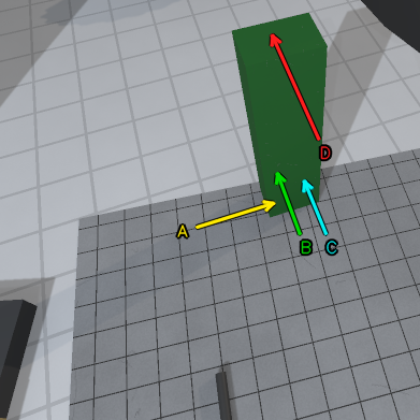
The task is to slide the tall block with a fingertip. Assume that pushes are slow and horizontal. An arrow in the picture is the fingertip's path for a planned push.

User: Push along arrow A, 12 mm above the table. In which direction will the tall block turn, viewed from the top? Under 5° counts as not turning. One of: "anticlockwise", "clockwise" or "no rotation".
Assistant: anticlockwise
